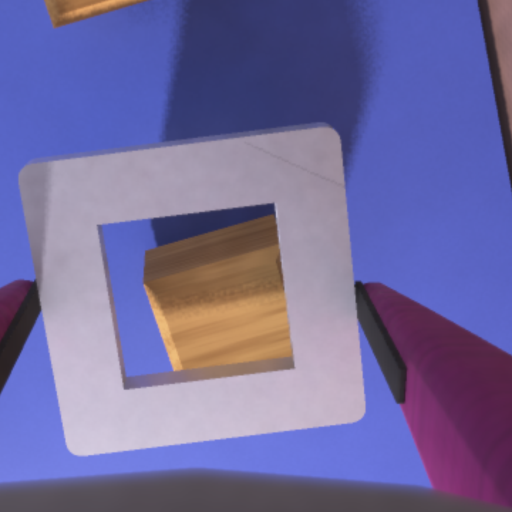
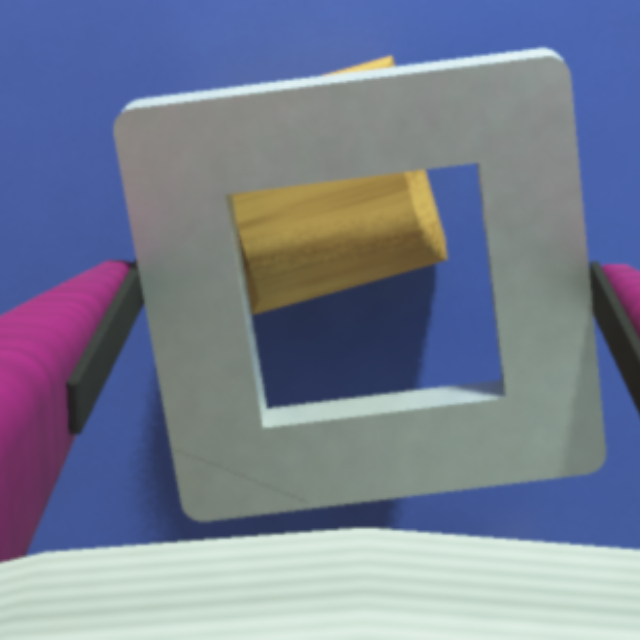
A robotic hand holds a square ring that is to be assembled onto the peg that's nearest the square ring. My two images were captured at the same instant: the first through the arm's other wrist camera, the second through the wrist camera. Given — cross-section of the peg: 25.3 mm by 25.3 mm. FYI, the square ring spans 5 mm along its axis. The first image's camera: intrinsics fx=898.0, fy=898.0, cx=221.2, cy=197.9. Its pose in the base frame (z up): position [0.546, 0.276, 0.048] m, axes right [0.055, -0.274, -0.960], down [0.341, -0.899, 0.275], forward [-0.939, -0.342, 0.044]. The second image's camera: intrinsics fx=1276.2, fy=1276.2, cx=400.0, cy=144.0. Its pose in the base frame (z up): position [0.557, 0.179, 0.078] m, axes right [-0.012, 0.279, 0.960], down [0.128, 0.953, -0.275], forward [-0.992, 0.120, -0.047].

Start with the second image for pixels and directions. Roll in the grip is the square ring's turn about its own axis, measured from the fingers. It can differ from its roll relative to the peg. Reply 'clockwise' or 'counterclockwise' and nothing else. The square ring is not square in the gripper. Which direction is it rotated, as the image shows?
counterclockwise

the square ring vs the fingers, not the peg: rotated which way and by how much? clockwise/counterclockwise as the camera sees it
counterclockwise, 8°

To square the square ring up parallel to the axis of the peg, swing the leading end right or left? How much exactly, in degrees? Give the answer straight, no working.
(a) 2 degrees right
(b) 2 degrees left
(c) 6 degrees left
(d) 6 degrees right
a

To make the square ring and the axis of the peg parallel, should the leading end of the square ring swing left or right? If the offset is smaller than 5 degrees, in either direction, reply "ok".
ok

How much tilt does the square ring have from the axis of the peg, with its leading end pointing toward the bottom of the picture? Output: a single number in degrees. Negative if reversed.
-6

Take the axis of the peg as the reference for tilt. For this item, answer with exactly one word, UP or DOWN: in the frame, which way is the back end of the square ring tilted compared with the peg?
DOWN

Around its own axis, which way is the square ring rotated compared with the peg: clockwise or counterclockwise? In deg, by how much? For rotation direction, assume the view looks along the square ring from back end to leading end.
9 degrees clockwise

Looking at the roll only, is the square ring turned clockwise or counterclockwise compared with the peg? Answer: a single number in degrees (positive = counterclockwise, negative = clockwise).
-9

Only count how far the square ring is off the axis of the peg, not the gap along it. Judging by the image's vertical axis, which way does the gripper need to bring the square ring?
Up
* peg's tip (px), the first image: [232, 330]
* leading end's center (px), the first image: [198, 288]
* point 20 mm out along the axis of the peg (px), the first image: [241, 391]
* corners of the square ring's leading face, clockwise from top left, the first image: [21, 159], [334, 120], [361, 407], [72, 442]
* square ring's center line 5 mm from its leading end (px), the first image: [198, 298]
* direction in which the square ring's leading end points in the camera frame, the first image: [-0.02, -0.24, 0.97]
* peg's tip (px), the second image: [318, 193]
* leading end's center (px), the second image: [368, 283]
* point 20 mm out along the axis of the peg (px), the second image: [304, 224]
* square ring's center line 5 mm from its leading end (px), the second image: [368, 298]
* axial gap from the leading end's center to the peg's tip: 3.8 mm
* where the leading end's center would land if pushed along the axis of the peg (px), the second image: [369, 276]
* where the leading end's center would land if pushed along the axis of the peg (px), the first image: [197, 278]
